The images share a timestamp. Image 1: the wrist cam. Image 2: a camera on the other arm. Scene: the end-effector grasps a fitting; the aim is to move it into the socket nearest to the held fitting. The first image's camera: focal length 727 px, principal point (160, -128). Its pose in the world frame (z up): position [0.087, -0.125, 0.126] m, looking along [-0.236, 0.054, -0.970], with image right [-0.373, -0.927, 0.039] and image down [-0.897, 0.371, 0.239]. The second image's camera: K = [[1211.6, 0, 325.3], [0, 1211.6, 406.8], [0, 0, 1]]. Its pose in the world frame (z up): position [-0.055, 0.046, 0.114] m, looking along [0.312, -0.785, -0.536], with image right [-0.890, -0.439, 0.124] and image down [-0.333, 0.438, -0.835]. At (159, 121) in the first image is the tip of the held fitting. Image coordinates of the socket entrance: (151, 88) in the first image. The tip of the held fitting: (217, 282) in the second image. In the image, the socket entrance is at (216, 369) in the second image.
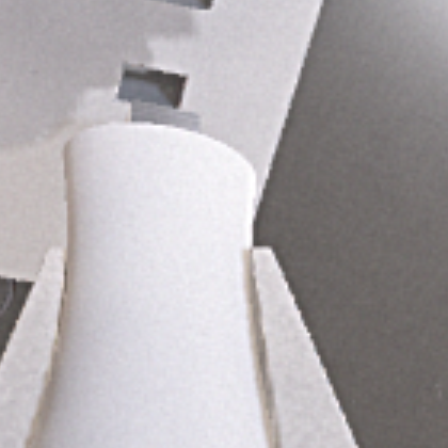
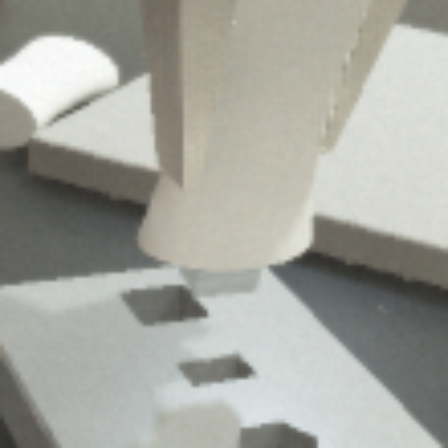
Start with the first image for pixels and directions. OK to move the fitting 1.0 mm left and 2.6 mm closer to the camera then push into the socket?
No. That move goes the wrong way. Tilt the fitting's back end 3 degrees right and 11 degrees closer to the camera, pivoting on its tip. Move the fitting 1.0 mm left and 2.6 mm farther from the camera. Then push it straight in.
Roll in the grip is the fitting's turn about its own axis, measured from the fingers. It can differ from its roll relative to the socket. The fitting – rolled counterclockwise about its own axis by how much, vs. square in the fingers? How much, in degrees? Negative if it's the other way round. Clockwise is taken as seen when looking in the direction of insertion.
-15
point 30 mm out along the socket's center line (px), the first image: (157, 207)
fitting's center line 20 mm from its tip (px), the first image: (159, 236)
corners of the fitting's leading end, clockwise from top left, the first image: (132, 99), (197, 113), (185, 143), (122, 130)
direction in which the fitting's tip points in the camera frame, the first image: [0.00, -0.43, 0.90]
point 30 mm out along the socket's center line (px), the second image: (231, 196)
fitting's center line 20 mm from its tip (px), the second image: (240, 175)
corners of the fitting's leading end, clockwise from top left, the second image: (180, 272), (239, 266), (254, 292), (194, 298)
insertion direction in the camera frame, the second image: [-0.12, 0.84, 0.54]
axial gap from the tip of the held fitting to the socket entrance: 14.3 mm
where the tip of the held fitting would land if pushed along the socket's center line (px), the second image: (210, 360)
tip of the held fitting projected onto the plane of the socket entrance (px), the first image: (156, 74)
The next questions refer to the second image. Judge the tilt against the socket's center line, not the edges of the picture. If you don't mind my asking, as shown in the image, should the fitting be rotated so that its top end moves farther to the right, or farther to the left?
Its top end should move 6° farther to the left.
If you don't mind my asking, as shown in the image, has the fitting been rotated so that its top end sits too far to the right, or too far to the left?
Its top end sits 6° too far to the right.
